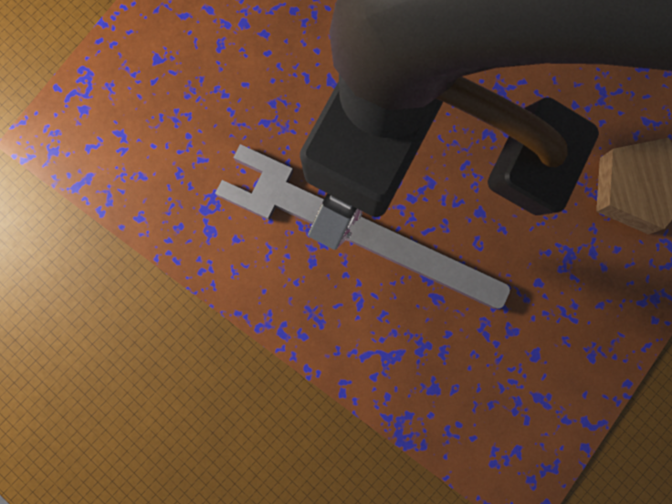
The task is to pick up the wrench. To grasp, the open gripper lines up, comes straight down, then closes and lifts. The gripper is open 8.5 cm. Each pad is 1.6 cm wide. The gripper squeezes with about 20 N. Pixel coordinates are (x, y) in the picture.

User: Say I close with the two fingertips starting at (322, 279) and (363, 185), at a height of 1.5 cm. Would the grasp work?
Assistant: No.
